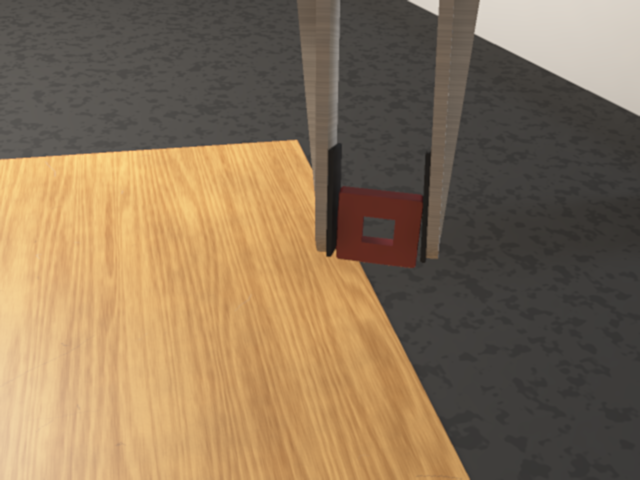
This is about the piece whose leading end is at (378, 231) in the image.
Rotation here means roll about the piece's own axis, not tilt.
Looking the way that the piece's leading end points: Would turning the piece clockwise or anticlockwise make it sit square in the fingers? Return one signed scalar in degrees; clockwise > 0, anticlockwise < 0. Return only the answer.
4
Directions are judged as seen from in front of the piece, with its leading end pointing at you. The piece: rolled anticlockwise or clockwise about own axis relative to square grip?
clockwise
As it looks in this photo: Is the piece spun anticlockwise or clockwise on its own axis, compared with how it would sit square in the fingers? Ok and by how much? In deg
clockwise, 4°
